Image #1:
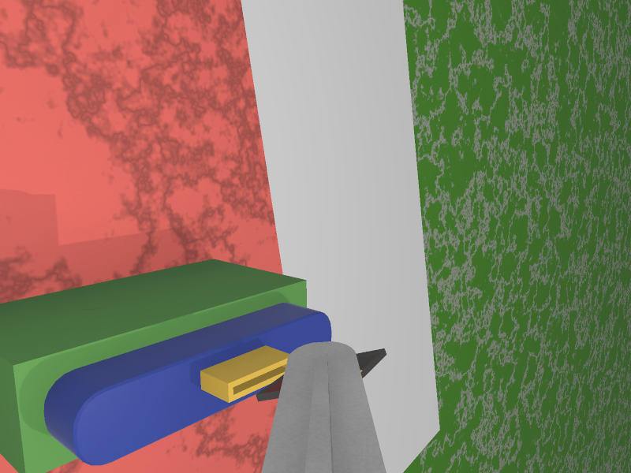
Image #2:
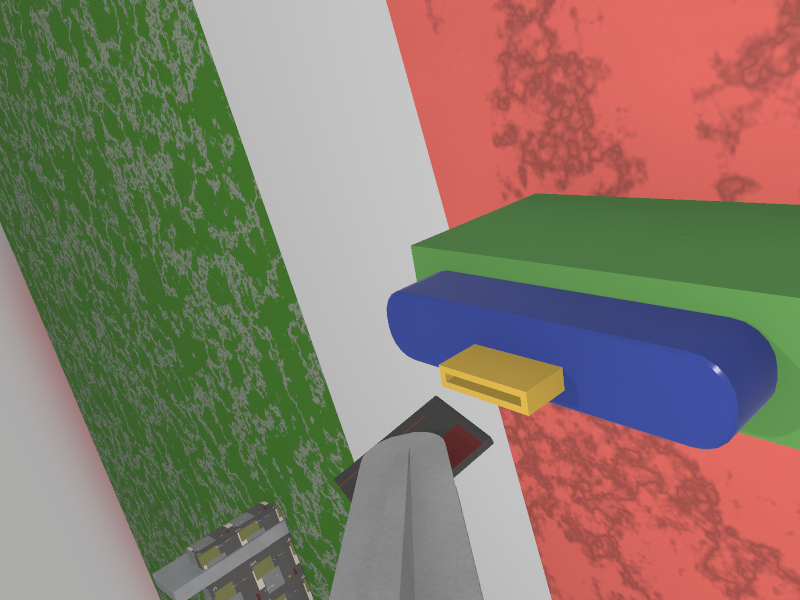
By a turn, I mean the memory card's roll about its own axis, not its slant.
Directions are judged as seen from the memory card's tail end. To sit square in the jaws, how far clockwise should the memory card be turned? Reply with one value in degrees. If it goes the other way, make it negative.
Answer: -8
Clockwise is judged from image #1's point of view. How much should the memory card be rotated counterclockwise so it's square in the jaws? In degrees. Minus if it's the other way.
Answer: +8
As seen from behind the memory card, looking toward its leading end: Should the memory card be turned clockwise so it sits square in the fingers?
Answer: no
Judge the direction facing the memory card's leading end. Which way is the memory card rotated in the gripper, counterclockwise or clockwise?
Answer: counterclockwise
